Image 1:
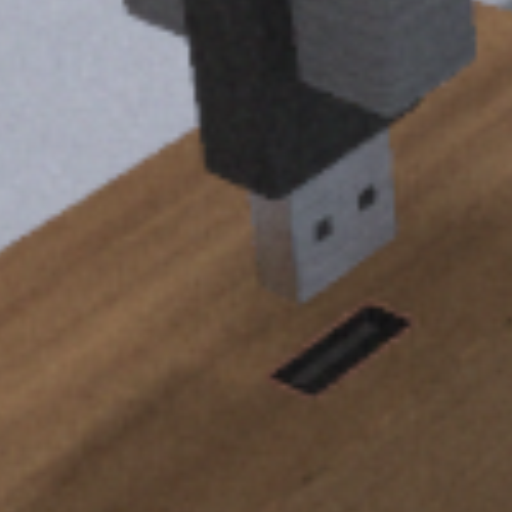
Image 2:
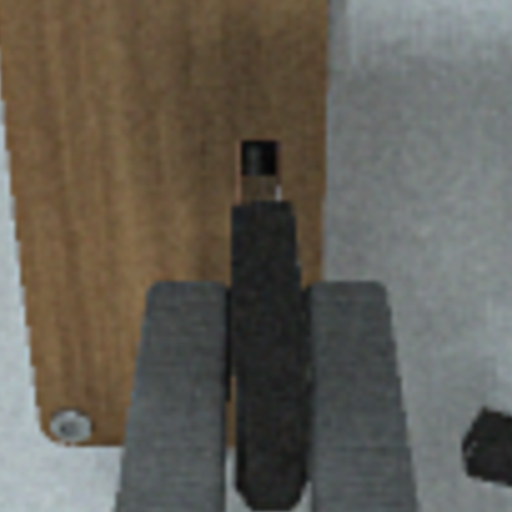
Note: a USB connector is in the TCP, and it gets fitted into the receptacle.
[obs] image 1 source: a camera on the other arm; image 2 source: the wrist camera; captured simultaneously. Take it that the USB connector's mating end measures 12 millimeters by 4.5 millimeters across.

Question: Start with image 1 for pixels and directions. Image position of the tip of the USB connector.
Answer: (329, 261)

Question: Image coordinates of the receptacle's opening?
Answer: (342, 349)

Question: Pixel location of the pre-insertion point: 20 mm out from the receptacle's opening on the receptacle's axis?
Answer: (316, 145)

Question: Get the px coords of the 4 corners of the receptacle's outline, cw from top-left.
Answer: (268, 377), (369, 302), (414, 322), (314, 398)

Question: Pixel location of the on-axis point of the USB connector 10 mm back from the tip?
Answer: (319, 158)

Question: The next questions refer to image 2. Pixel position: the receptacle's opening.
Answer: (259, 181)

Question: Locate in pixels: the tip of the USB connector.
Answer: (259, 214)

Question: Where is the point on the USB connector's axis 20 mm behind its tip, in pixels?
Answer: (263, 300)

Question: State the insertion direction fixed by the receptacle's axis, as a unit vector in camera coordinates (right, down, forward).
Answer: [0.02, -0.40, 0.91]

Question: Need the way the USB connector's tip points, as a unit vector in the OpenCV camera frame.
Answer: [-0.01, -0.41, 0.91]

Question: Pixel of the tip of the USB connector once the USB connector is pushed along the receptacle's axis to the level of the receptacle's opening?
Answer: (259, 182)

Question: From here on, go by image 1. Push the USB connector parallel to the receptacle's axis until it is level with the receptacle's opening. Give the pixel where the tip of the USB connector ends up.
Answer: (340, 350)
